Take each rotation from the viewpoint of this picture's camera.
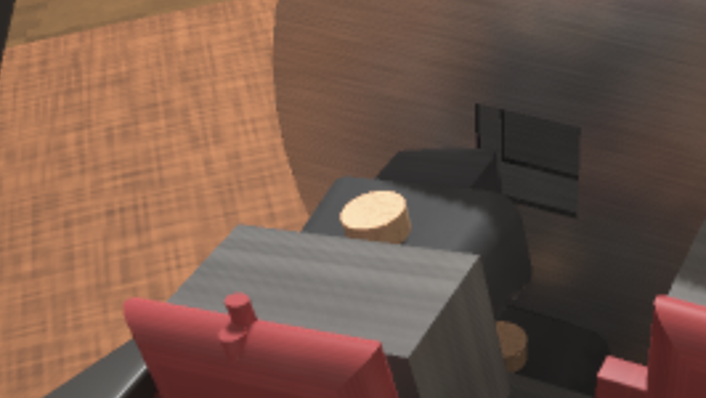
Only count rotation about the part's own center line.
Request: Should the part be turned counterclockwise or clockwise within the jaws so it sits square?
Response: Clockwise
